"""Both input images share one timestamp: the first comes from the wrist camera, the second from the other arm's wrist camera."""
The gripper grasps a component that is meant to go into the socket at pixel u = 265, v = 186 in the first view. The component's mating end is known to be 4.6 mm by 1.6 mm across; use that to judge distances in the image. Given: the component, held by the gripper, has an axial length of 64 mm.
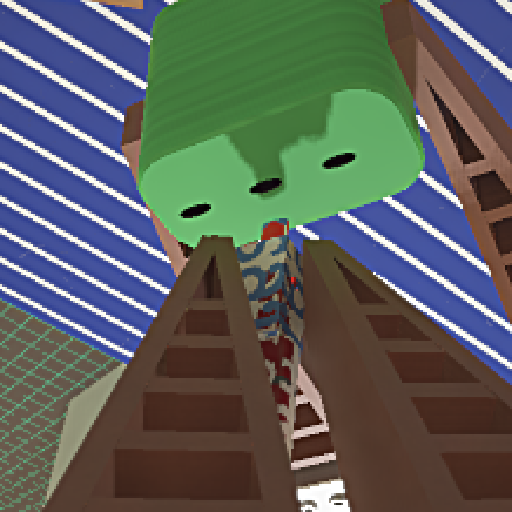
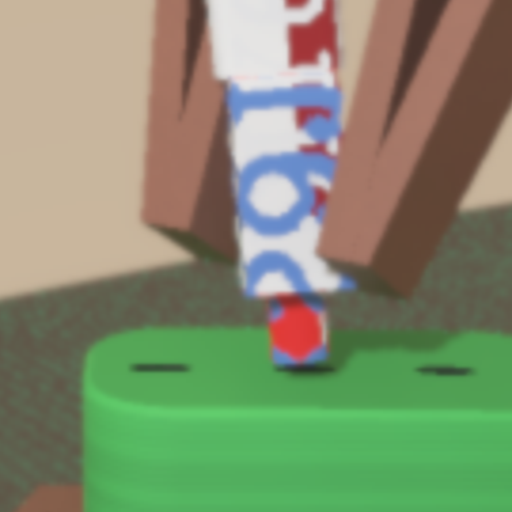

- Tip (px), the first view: (275, 223)
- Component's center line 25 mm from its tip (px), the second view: (277, 53)
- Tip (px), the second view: (300, 360)
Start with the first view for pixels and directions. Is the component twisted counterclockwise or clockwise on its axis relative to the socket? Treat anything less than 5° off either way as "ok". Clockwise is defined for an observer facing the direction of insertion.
ok
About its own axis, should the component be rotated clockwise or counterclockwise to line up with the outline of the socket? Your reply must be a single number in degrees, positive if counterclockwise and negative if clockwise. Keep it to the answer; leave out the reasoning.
0
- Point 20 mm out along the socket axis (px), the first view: (268, 286)
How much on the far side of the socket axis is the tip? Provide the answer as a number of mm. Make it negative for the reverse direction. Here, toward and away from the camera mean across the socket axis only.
5.6
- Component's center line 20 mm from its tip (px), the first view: (265, 328)
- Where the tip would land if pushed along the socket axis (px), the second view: (299, 389)
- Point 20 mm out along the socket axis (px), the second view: (312, 136)
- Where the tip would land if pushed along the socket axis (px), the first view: (275, 211)
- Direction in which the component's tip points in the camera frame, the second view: [0.10, 0.91, 0.41]
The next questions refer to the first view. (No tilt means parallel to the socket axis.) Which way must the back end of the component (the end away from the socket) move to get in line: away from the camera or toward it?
Toward it
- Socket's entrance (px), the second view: (304, 368)
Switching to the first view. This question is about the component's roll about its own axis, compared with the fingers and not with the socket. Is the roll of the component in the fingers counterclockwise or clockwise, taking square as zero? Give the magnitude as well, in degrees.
Counterclockwise, 32°
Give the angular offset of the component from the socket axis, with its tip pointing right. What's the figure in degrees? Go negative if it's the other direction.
5
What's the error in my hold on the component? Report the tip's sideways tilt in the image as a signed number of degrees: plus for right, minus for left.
5°
